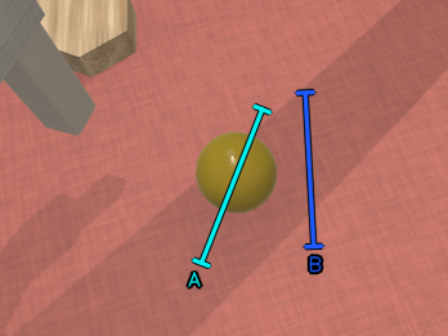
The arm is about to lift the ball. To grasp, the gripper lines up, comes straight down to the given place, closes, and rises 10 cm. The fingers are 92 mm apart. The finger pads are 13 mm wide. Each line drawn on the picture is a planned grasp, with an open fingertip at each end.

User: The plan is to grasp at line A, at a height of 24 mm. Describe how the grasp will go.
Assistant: It's held firmly, and lifts cleanly.
